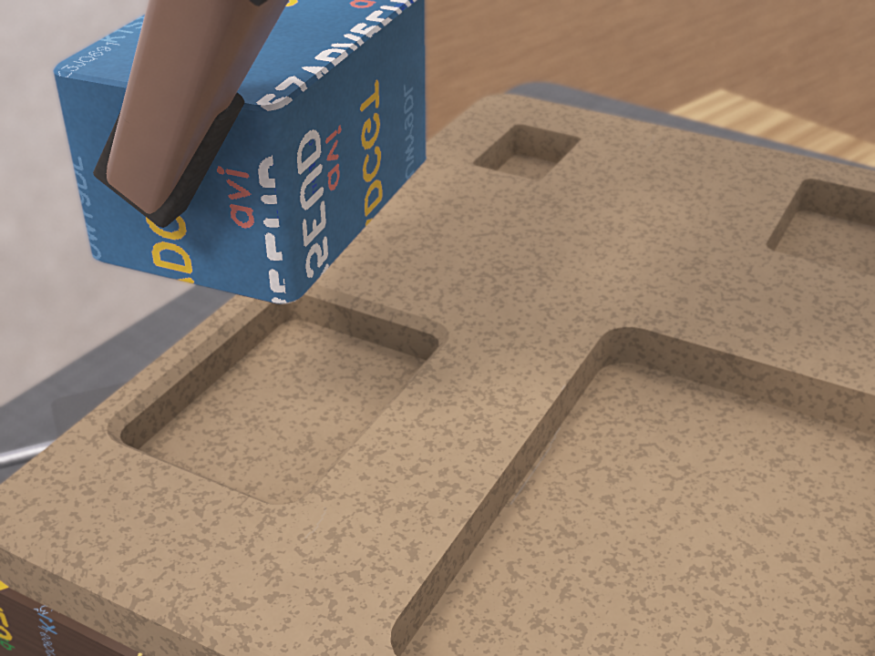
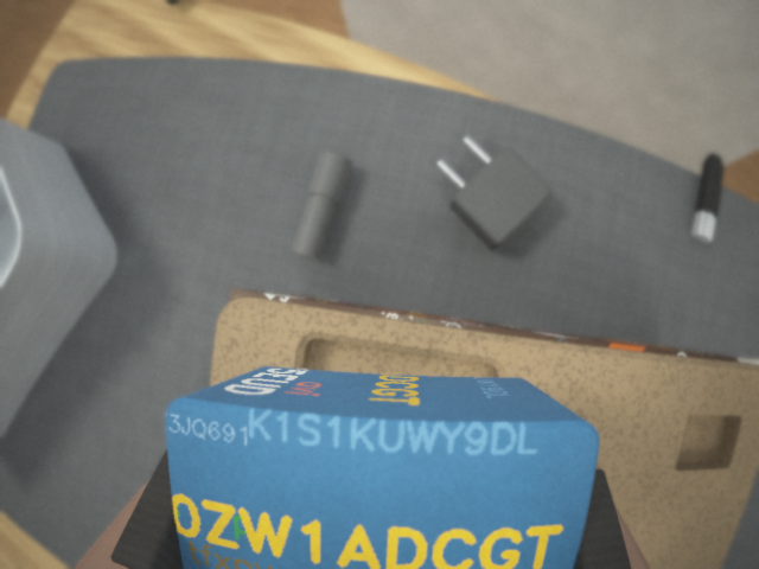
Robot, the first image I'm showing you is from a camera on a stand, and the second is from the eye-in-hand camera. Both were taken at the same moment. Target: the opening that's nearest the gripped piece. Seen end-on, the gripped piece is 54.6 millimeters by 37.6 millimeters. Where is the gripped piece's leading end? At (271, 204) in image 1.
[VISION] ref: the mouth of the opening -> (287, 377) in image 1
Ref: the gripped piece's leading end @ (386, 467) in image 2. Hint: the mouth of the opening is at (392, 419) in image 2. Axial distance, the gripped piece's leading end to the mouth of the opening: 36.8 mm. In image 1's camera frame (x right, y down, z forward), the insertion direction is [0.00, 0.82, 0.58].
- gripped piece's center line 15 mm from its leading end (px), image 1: (263, 124)
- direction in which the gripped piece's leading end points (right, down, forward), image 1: [0.00, 0.82, 0.58]
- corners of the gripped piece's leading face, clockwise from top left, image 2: (255, 367), (530, 380), (510, 545), (260, 528)
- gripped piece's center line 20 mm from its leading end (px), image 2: (377, 515)
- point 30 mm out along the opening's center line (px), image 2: (383, 457)
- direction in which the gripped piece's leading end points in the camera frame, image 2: [0.10, 0.05, 0.99]
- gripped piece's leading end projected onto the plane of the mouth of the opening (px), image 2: (396, 418)
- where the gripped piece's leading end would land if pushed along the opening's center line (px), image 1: (287, 373)
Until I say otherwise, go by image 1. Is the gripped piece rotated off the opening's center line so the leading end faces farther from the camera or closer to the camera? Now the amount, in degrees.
0.0°
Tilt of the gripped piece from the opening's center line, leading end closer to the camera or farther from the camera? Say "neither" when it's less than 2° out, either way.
neither
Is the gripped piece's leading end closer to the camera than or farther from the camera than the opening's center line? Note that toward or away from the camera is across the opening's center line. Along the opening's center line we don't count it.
farther
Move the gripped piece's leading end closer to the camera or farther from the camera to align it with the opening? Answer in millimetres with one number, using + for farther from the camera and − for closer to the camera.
-1
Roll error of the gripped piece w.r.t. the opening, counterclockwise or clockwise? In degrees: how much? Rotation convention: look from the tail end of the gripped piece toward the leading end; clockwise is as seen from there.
6.4° counterclockwise
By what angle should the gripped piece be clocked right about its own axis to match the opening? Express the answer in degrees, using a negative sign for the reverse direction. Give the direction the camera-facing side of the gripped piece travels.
-6.4
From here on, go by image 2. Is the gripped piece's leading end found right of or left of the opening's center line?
right
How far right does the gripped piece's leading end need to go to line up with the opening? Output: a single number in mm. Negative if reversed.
-1
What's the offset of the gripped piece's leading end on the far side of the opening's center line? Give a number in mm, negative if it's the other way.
-1
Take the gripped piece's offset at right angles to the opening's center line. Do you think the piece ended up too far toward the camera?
Yes
